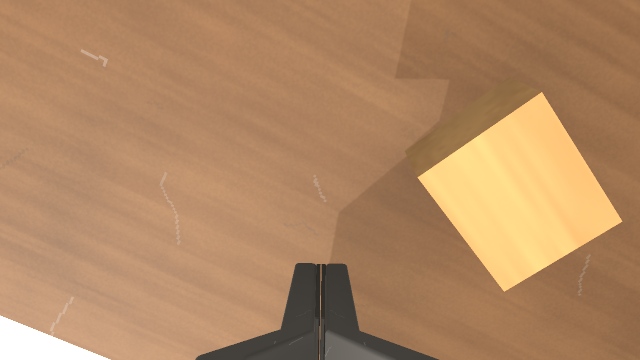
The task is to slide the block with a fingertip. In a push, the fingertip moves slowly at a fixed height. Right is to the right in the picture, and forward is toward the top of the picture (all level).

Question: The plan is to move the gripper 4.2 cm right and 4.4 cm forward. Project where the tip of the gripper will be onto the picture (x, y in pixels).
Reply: [501, 139]

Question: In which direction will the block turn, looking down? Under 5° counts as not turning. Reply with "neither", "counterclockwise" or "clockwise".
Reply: clockwise
